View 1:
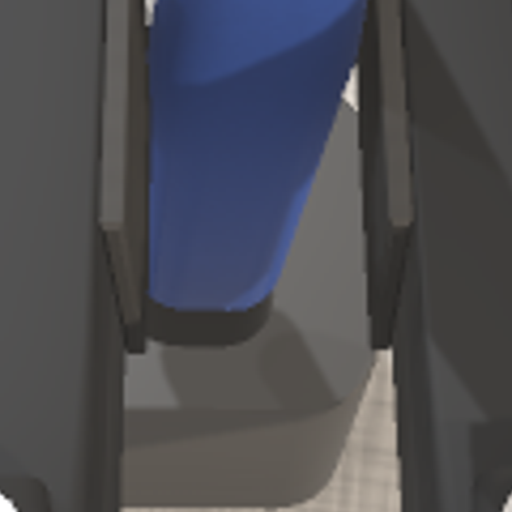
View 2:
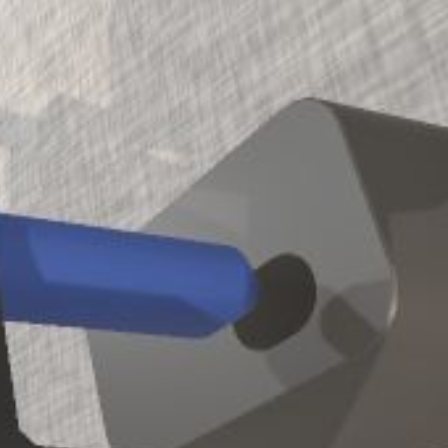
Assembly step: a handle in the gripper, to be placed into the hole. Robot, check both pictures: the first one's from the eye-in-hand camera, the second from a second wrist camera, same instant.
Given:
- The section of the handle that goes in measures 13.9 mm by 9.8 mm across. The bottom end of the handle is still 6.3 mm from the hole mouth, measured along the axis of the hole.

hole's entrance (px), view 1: [198, 293]
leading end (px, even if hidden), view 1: [205, 271]
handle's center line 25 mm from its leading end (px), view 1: [224, 179]
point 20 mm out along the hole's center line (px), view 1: [201, 218]
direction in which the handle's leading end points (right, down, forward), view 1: [-0.09, 0.40, 0.91]
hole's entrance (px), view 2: [271, 302]
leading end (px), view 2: [234, 295]
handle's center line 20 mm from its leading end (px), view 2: [106, 280]
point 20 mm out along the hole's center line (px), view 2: [141, 285]
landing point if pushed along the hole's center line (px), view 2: [274, 301]
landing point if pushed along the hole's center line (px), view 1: [203, 293]
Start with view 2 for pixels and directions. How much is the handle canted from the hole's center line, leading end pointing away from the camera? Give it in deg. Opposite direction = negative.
4
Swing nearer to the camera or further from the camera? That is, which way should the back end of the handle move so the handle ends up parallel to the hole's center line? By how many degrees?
4° further
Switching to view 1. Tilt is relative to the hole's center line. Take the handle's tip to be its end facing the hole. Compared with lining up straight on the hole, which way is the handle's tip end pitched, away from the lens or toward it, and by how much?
Away from the lens, 2°
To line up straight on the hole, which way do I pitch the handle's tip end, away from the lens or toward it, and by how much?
Toward the lens, 2°
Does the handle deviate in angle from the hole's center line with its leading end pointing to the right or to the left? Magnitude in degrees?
3° left
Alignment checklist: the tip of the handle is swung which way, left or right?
left
